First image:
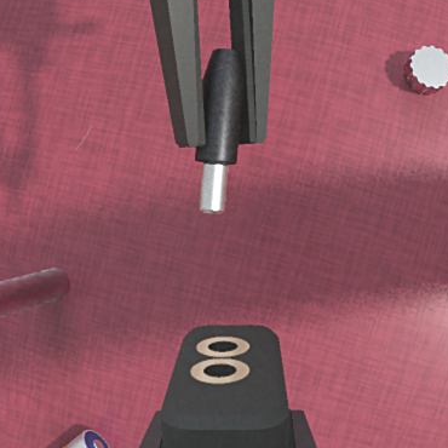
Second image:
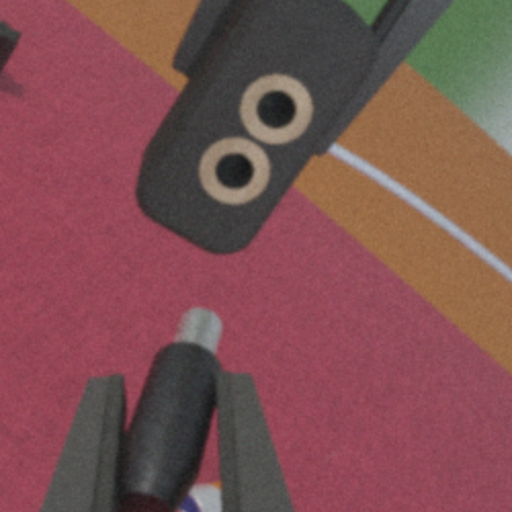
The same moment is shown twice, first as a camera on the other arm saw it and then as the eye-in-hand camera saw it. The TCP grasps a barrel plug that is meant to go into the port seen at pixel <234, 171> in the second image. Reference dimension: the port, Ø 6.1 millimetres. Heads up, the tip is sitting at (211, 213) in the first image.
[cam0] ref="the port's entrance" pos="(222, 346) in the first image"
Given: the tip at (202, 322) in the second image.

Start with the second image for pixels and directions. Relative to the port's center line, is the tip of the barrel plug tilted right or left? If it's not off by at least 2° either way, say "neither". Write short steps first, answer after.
Tip at (202, 322)
30 mm back along its center line: (155, 476)
If it were straight, that would be at (198, 465)
The difference has a component of 44.4 px left
At about 9.59 px/mm, that's 44.4 / 9.59 = 4.6 mm
Its rear end leans asin(4.6 / 30) = 9° that way, so its tip points right
Answer: right

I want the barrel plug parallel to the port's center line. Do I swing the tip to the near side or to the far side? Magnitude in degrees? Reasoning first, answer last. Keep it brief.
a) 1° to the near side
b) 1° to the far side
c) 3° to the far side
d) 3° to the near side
Tip at (202, 322)
30 mm back along its center line: (155, 476)
If it were straight, that would be at (198, 465)
The difference has a component of 13.5 px to the far side
At about 7.36 px/mm, that's 13.5 / 7.36 = 1.8 mm
Its rear end leans asin(1.8 / 30) = 3° that way, so its tip points to the near side
Answer: c

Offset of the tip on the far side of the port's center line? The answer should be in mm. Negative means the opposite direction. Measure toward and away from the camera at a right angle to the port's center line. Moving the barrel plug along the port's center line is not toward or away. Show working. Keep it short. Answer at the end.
The second image: tip at (202, 322), port at (234, 171)
The first image: tip at (211, 213), port at (222, 346)
Let g be the gap along the axis, d the offset away from the second image's camera, and s the offset to the right in the second image
s ≈ -4.9 mm
In the second image it looks 19.6 mm out along the axis: 0.34 g + 0.94 d + 0.05 s = 19.6
In the first image it looks 28.0 mm out along the axis: 0.93 g + 0.32 d - 0.19 s = 28.0
Solving: g = 24.9 mm, d = 12.1 mm
Answer: 12.1
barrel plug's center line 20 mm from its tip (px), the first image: (219, 120)
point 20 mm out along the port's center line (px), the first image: (220, 248)
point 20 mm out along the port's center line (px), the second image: (237, 223)
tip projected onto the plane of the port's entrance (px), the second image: (204, 243)
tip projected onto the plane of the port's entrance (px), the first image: (214, 325)

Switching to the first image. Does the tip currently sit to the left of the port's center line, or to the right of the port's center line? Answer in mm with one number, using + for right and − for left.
-1.6

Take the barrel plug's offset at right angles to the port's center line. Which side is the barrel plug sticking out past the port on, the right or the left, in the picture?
left
